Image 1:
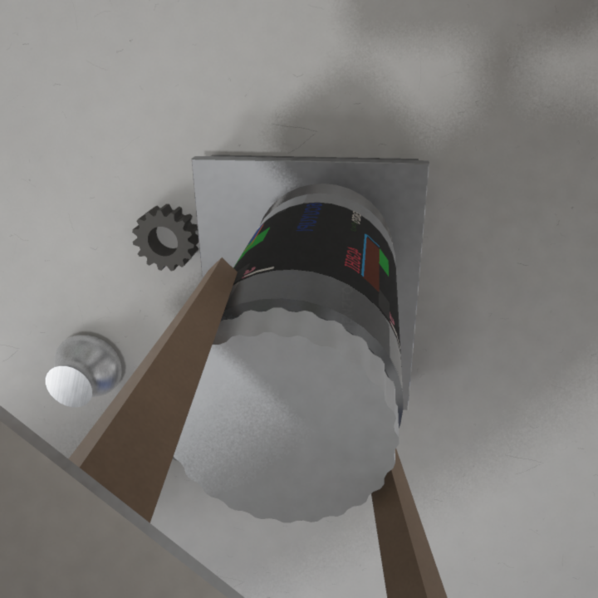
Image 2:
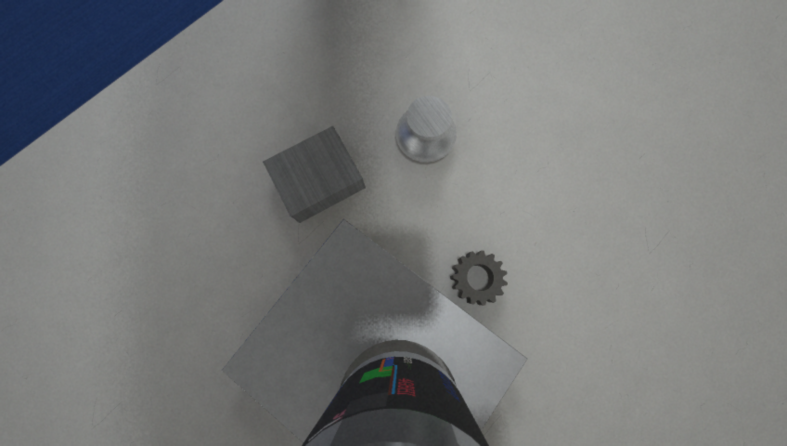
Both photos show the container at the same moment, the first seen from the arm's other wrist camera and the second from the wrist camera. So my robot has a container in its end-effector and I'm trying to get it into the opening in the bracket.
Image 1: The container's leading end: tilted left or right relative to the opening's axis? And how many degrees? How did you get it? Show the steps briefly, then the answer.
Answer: Leading end at (322, 262)
50 mm back along its center line: (307, 319)
If it were straight, that would be at (305, 317)
The difference has a component of 2.7 px right
At about 2.97 px/mm, that's 2.7 / 2.97 = 0.9 mm
Its back end leans asin(0.9 / 50) = 1° that way, so its leading end points left
So: Left, 1°
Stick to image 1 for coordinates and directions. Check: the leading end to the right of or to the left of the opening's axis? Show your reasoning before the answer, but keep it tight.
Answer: Leading end at (322, 262), opening at (323, 251)
Gap along the axis ≈ 17.1 mm
Pushed straight in, it lands at (326, 248)
Its miss has a component of 2.0 px right
Scale that way ≈ 2.25 px/mm
Offset = 2.0 / 2.25 = 0.9 mm
So: Right
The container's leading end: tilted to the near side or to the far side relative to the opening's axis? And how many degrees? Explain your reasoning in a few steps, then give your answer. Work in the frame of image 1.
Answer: Leading end at (322, 262)
50 mm back along its center line: (307, 319)
If it were straight, that would be at (305, 317)
The difference has a component of 1.5 px to the far side
At about 2.62 px/mm, that's 1.5 / 2.62 = 0.6 mm
Its back end leans asin(0.6 / 50) = 1° that way, so its leading end points to the near side
So: Near side, 1°
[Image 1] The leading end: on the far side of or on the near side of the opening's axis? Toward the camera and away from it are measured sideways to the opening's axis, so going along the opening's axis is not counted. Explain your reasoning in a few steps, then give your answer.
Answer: Image 1: leading end at (322, 262), opening at (323, 251)
Image 2: leading end at (399, 421), opening at (398, 403)
Let g be the gap along the axis, d the offset away from image 1's camera, and s the offset to the right in image 1
s ≈ 0.9 mm
In image 1 it looks 4.5 mm out along the axis: 0.36 g + 0.93 d = 4.5
In image 2 it looks 6.9 mm out along the axis: 0.29 g - 0.77 d + 0.57 s = 6.9
Solving: g = 17.2 mm, d = -1.8 mm
So: Near side
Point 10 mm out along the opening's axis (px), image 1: (320, 260)
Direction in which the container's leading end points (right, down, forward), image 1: [0.13, -0.43, 0.89]
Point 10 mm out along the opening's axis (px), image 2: (398, 410)
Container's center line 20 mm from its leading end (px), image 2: (398, 440)
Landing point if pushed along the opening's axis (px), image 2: (399, 408)
